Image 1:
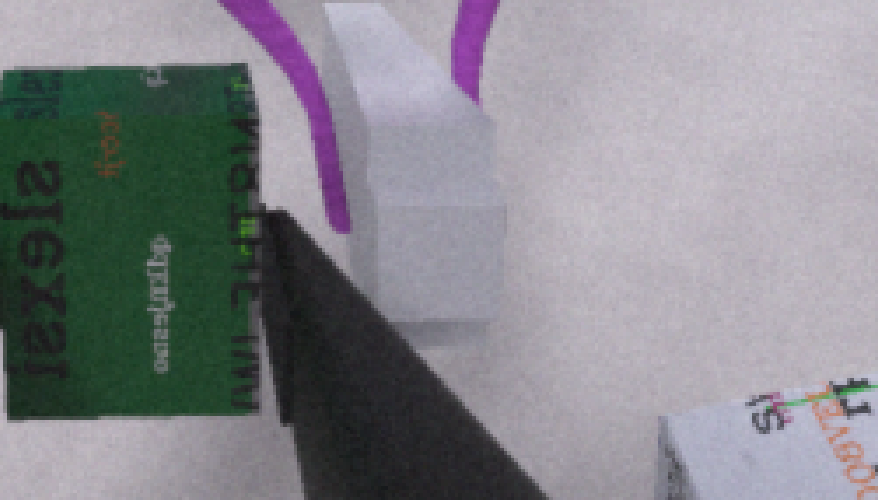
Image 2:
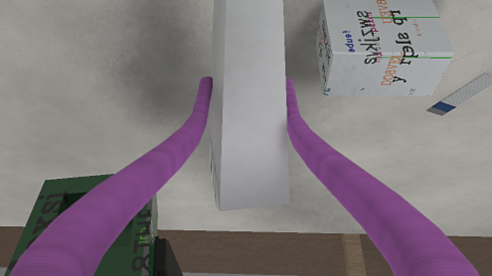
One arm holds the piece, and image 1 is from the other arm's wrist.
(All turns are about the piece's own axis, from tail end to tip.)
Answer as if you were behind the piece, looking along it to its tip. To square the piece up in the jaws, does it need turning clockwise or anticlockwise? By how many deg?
Clockwise, 10°
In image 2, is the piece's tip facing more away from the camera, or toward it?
Away
